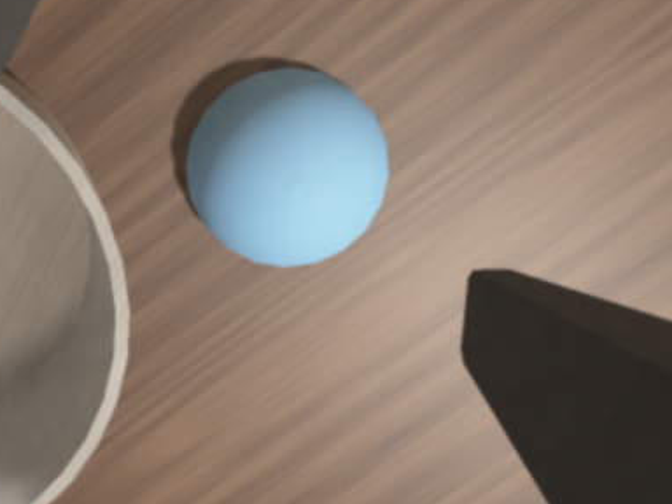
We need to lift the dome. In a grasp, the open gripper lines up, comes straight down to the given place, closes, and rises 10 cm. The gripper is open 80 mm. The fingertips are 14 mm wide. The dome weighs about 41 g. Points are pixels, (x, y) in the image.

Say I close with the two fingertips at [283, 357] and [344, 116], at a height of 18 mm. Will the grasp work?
No
